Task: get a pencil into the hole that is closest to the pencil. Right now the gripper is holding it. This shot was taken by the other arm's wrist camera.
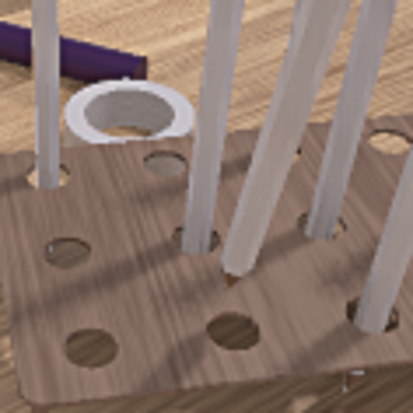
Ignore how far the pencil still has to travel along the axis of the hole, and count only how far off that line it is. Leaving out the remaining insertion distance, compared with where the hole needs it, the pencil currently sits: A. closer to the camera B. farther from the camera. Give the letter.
B
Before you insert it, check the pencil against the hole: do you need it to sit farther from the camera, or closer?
Closer
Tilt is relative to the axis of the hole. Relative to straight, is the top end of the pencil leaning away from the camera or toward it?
It leans 10 degrees toward the camera.
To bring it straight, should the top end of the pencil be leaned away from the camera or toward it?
Lean it 10 degrees away from the camera.
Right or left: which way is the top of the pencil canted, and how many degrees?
Right, 6 degrees
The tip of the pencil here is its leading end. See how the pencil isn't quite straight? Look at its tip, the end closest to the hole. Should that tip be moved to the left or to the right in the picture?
Right
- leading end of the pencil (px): (227, 290)
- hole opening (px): (233, 330)
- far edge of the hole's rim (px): (236, 312)
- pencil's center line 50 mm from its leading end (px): (272, 158)
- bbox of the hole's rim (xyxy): [207, 312, 260, 350]
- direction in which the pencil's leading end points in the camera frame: [-0.03, 0.54, 0.84]
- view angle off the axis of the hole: 45°
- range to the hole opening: 24.6 cm
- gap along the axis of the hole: 11.9 mm
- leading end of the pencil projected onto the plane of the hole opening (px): (221, 321)
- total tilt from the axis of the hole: 12°
